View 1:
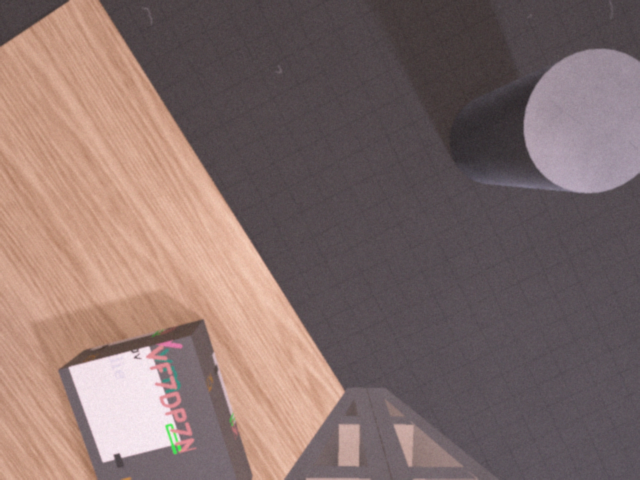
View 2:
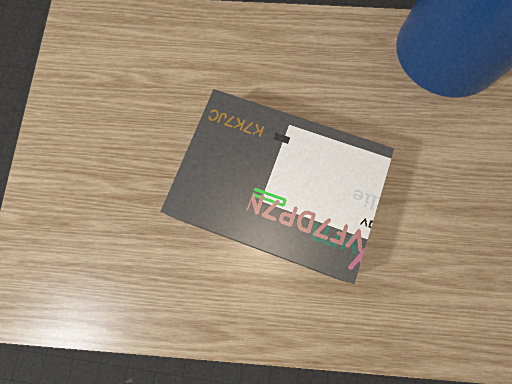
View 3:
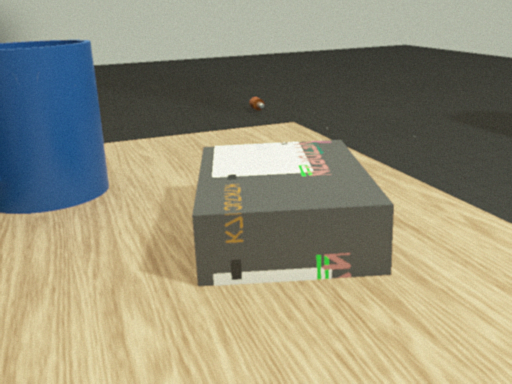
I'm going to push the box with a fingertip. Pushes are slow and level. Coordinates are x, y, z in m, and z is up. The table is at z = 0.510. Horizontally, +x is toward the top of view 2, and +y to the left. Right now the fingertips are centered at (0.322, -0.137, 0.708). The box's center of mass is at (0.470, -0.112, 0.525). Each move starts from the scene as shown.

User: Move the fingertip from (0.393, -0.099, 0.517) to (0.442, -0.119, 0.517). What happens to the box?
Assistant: It slides, and turns counterclockwise by about 10° (seen from above).

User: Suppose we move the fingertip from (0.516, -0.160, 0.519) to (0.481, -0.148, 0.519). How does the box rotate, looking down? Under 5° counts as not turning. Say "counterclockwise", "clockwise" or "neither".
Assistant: clockwise

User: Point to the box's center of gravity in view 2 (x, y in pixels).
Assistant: (277, 185)

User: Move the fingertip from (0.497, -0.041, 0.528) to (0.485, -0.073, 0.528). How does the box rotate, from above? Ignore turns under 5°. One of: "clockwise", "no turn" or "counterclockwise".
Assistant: no turn

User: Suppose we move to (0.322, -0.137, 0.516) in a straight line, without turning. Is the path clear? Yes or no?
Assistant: Yes
